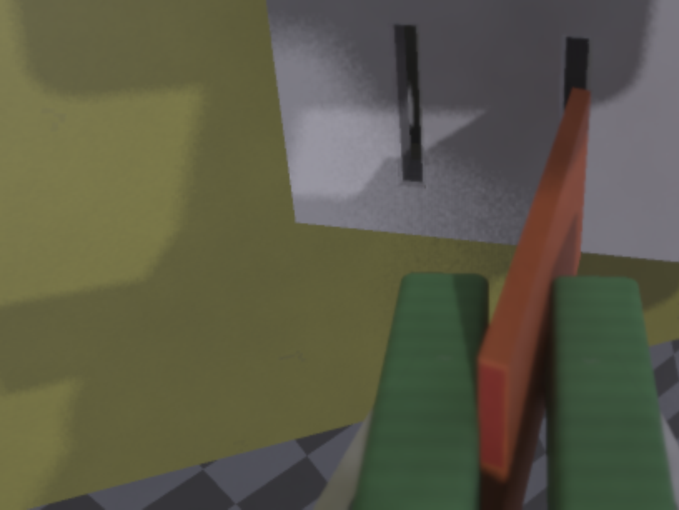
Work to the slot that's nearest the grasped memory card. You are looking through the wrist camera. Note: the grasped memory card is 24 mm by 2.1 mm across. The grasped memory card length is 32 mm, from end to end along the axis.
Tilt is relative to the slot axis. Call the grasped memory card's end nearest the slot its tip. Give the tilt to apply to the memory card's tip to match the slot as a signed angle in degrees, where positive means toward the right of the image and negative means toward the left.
-9°

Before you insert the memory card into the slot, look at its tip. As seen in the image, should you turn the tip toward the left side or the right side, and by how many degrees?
The left side, 9 degrees

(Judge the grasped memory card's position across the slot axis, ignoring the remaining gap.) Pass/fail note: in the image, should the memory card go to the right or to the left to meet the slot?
To the left

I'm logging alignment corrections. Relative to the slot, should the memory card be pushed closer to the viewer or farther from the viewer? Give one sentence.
It should be pushed closer to the viewer.

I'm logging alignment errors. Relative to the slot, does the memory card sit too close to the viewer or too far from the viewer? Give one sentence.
It sits too far from the viewer.

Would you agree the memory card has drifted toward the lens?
No
